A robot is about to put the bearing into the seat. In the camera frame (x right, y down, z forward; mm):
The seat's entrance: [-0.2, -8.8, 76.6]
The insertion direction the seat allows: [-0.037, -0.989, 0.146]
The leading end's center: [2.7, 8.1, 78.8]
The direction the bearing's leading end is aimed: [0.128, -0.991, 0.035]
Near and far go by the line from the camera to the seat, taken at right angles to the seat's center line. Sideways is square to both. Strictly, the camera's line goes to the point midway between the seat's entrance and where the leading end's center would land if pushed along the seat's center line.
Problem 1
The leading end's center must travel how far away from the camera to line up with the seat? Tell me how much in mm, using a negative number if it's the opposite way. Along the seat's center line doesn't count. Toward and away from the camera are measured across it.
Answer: -4.7

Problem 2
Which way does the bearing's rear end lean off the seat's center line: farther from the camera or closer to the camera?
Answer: farther

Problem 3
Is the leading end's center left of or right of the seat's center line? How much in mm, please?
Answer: right, 2.1 mm

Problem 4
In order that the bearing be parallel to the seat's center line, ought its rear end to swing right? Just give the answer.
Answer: yes
